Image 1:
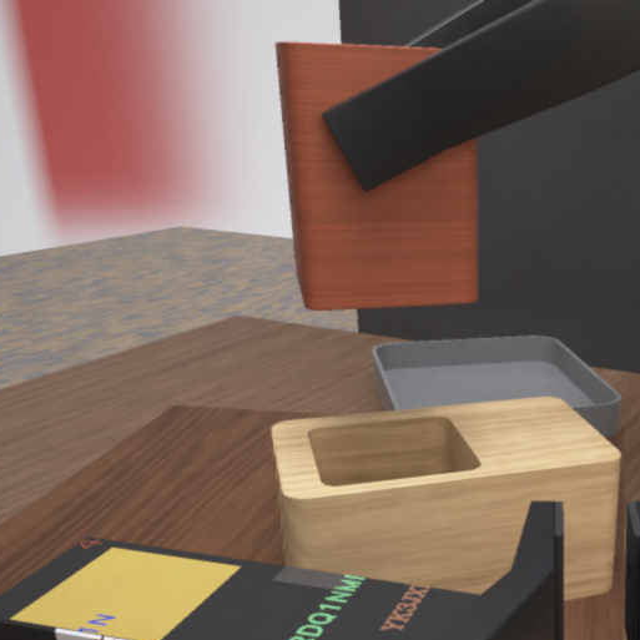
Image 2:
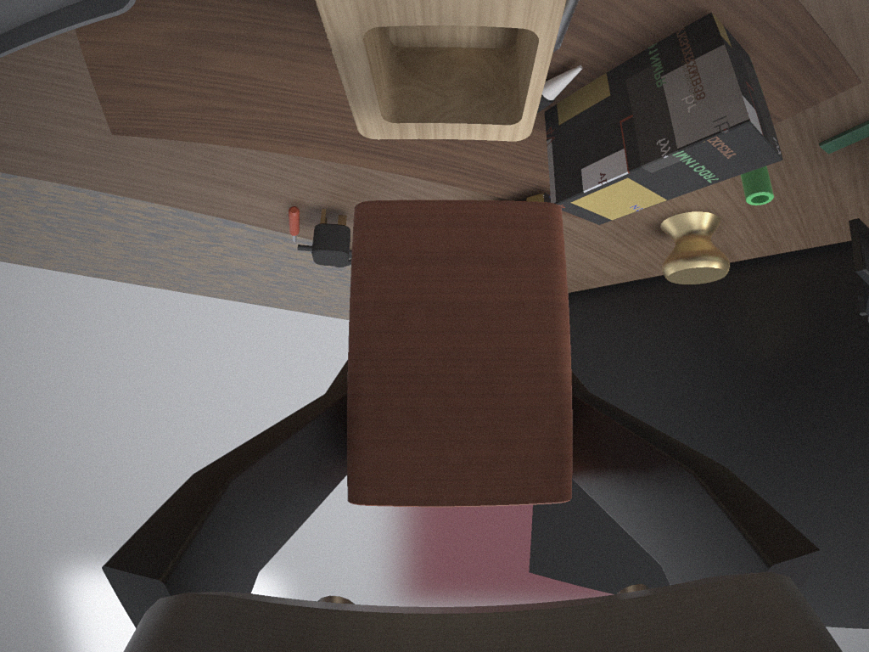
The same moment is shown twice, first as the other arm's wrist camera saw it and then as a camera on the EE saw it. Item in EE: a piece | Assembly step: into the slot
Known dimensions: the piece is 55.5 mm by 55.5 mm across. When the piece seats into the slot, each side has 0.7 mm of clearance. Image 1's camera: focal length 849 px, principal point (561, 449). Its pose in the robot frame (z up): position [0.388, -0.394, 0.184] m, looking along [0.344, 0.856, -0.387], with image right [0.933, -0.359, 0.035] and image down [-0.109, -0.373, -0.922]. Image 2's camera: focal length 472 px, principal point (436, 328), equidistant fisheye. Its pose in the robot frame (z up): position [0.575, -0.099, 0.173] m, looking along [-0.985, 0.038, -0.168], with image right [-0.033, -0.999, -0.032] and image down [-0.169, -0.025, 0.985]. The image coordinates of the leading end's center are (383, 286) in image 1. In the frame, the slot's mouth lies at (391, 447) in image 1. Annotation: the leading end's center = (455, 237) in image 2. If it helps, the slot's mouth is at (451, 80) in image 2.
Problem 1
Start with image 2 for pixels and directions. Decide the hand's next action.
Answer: Move the piece 2.5 mm to the left and 0.6 mm nearer to the camera. Then push it straight in.
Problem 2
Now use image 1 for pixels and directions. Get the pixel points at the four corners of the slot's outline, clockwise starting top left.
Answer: (305, 428), (447, 415), (485, 468), (322, 488)
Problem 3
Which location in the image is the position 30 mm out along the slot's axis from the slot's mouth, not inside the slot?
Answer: (388, 372)
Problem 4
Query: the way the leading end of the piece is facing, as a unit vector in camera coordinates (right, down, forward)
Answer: [-0.04, 0.91, 0.42]
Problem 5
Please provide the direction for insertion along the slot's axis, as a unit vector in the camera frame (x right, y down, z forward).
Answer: [-0.03, 0.92, 0.39]
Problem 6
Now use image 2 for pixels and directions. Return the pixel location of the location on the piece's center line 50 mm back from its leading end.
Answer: (456, 401)
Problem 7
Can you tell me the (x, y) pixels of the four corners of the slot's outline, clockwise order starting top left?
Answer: (360, 27), (541, 30), (520, 125), (383, 123)
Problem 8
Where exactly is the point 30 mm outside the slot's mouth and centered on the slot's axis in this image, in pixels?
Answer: (449, 148)
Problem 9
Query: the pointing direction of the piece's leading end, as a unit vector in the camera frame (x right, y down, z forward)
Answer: [0.00, -0.99, 0.16]
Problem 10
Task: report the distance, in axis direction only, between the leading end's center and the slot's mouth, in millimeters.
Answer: 61.9 mm
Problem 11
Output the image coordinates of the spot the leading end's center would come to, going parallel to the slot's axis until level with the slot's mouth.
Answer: (458, 81)
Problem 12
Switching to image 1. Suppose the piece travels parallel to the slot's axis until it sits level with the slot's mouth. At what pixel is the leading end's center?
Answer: (391, 450)
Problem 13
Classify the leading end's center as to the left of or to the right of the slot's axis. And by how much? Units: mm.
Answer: left, 0.2 mm
